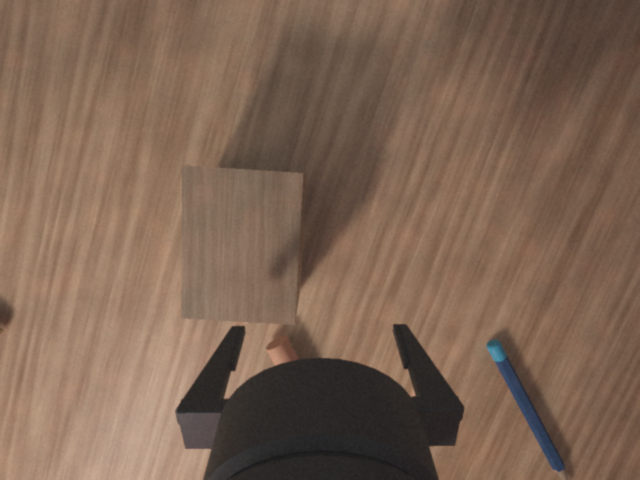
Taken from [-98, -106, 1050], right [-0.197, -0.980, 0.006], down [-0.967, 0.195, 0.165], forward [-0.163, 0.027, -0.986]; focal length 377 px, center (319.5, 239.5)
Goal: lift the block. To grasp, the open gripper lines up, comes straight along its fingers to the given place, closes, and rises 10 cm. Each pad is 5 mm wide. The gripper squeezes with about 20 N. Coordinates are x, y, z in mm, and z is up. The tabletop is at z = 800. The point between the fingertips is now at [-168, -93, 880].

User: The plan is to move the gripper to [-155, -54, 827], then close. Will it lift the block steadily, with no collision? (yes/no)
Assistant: yes
